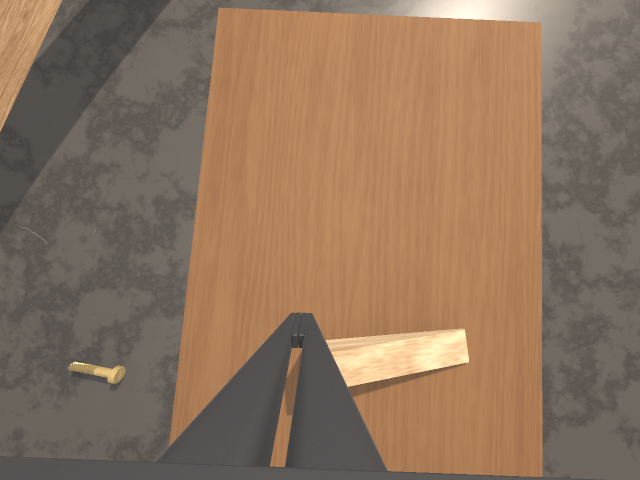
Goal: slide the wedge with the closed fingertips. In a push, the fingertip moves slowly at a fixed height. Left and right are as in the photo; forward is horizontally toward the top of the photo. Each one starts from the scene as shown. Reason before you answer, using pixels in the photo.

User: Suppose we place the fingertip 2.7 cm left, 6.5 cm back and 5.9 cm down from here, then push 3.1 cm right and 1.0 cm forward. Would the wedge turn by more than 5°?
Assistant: Center of mass: [367, 357]
Path: [270, 393] to [315, 378]
The line of the push goes through the center of mass.
That leaves almost no lever to turn it.
Answer: No

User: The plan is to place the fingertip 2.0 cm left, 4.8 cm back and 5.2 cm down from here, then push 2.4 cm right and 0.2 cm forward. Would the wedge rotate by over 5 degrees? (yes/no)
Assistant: Center of mass: [367, 357]
Path: [278, 373] to [314, 370]
The line of the push goes through the center of mass.
That leaves almost no lever to turn it.
Answer: no
